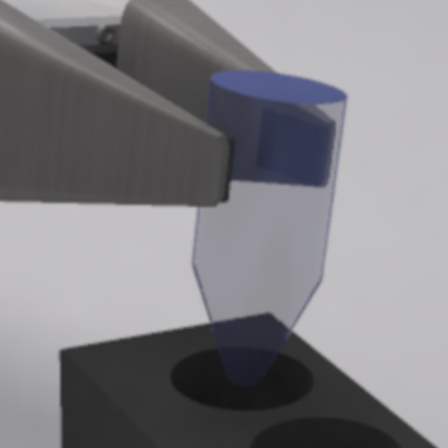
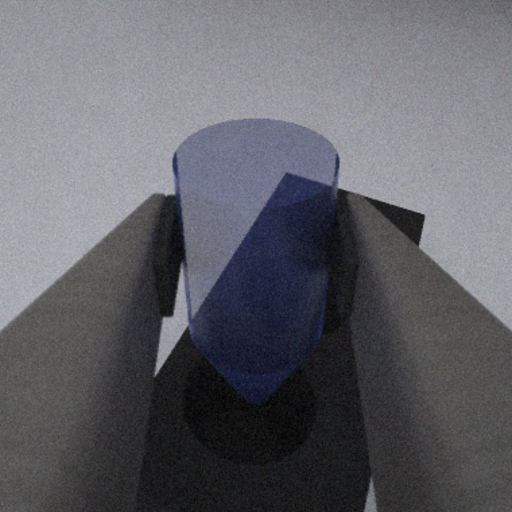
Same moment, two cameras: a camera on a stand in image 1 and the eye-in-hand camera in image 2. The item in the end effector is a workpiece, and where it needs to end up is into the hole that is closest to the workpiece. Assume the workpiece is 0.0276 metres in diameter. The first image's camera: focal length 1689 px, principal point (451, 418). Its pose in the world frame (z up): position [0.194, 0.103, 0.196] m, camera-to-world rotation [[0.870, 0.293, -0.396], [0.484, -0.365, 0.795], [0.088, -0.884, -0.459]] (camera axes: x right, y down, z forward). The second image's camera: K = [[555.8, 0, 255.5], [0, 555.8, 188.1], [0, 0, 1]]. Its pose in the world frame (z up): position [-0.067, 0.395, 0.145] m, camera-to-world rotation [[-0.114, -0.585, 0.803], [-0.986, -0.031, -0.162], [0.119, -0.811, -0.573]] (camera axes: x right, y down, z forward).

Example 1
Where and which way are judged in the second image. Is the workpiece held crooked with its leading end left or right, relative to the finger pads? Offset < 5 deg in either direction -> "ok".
ok
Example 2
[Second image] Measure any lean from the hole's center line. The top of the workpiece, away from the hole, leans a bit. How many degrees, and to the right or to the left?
7° to the left
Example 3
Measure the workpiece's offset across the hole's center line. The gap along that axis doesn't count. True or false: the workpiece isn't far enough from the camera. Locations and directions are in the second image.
False
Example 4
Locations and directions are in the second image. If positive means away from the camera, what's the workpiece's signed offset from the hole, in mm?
+2 mm
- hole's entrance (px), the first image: (242, 377)
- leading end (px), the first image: (244, 379)
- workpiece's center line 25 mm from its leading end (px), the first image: (257, 269)
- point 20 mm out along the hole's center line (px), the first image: (245, 292)
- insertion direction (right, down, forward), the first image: [-0.09, 0.88, 0.46]
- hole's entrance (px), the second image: (249, 398)
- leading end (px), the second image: (256, 390)
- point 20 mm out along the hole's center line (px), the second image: (260, 341)
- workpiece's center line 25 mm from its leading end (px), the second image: (256, 317)
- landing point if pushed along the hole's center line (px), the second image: (255, 392)
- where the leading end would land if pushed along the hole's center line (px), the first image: (243, 382)
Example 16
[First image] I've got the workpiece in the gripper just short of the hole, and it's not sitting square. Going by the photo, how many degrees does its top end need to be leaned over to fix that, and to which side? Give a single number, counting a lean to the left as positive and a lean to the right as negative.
5°
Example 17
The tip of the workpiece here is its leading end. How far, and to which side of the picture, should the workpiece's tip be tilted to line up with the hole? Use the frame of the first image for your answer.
5° to the right
